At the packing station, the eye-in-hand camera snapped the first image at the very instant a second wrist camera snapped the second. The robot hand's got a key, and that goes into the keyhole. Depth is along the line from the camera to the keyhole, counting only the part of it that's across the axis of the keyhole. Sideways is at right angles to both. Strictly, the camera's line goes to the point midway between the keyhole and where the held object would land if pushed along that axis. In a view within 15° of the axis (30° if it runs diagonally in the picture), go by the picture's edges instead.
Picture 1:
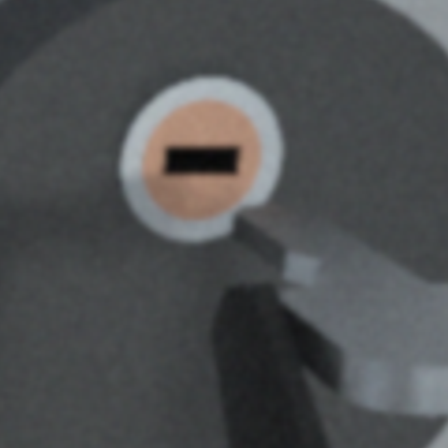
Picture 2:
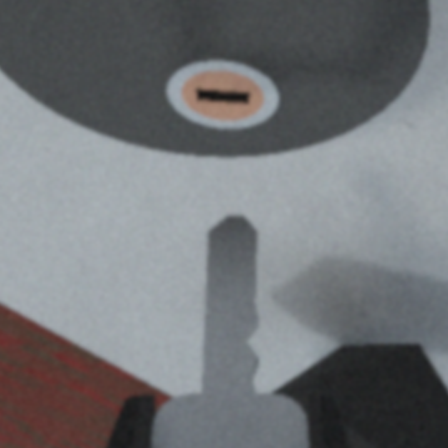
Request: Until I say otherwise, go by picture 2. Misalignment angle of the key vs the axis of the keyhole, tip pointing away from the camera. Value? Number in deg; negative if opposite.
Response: 3.7
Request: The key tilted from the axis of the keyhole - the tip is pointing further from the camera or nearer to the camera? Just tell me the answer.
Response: Further
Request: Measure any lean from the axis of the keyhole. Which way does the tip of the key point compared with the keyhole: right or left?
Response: Left
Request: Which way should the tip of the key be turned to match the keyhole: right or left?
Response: Right
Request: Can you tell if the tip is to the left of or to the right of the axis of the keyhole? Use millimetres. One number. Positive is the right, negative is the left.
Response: 4.3
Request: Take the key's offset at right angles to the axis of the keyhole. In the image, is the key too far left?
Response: No
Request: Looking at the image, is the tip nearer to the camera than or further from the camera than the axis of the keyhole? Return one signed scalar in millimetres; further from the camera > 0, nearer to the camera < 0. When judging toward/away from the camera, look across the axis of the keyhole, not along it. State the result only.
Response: -2.3
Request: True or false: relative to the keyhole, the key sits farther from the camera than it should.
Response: False
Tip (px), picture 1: (256, 216)
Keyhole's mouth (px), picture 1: (201, 160)
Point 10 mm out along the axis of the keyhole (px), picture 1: (236, 174)
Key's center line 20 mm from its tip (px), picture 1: (333, 269)
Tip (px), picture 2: (235, 219)
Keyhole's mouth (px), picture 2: (222, 96)
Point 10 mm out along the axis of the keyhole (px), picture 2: (217, 143)
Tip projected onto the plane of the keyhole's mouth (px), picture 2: (248, 91)
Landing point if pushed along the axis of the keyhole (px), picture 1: (163, 176)
